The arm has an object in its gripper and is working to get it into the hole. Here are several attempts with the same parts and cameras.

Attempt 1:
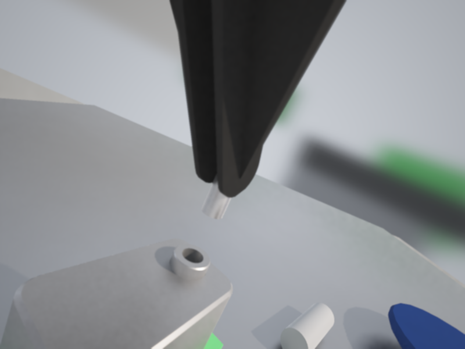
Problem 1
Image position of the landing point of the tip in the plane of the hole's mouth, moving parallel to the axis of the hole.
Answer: [192, 255]
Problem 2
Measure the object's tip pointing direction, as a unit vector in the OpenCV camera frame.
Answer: [-0.41, 0.89, 0.20]

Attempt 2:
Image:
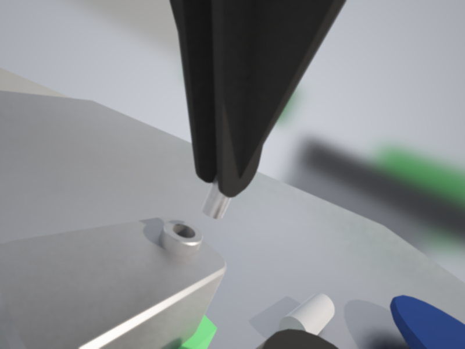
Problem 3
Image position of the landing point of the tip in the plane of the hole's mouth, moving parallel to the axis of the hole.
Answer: [202, 233]
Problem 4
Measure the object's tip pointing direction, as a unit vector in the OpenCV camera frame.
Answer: [-0.41, 0.89, 0.20]

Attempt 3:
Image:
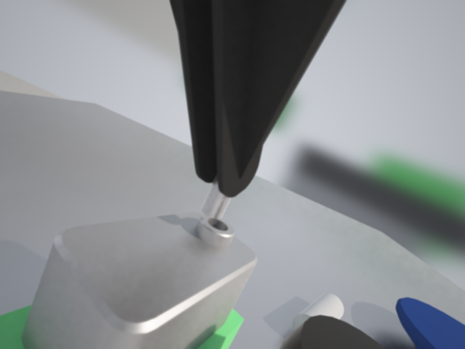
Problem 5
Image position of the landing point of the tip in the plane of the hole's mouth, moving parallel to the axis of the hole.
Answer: [206, 222]
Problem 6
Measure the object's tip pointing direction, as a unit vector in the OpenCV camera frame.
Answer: [-0.42, 0.89, 0.17]

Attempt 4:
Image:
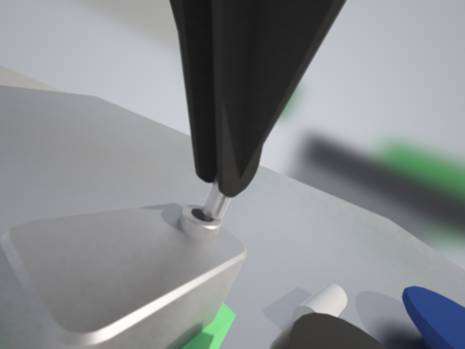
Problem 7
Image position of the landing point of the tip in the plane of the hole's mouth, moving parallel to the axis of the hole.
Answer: [211, 213]
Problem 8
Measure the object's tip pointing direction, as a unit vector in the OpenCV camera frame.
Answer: [-0.41, 0.89, 0.20]

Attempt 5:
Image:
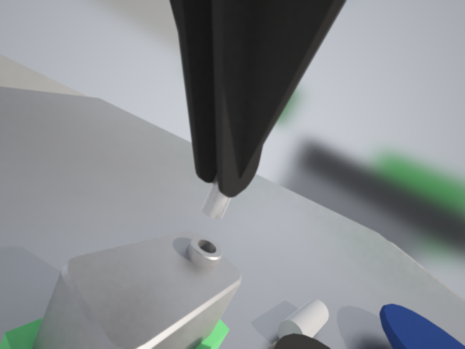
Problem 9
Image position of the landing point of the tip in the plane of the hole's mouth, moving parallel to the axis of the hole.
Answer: [191, 253]
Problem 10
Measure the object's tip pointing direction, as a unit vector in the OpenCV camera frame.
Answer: [-0.41, 0.89, 0.20]

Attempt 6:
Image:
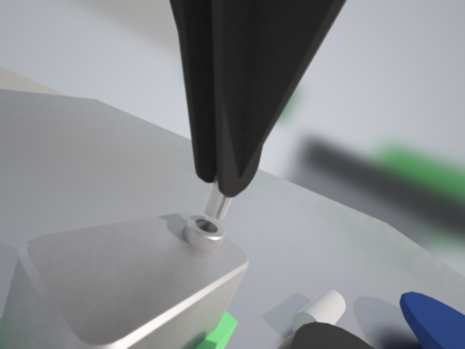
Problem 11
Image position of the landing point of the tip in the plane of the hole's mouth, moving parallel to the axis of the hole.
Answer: [209, 222]
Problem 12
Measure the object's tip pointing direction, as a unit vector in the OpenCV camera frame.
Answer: [-0.35, 0.89, 0.28]

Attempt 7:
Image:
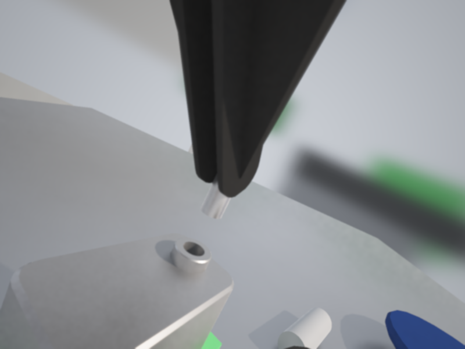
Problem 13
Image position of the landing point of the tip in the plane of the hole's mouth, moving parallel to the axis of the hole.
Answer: [193, 248]
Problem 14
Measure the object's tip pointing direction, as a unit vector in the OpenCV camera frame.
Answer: [-0.43, 0.89, 0.16]

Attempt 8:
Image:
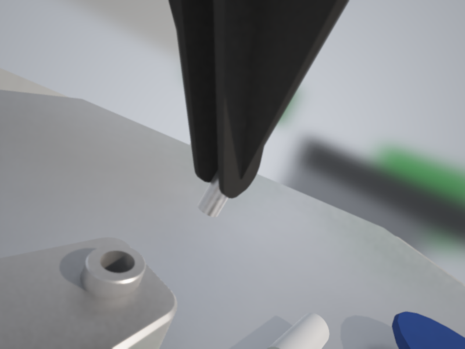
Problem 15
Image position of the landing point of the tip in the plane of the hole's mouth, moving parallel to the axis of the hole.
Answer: [195, 238]
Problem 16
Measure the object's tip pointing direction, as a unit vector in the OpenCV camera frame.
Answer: [-0.50, 0.85, 0.17]
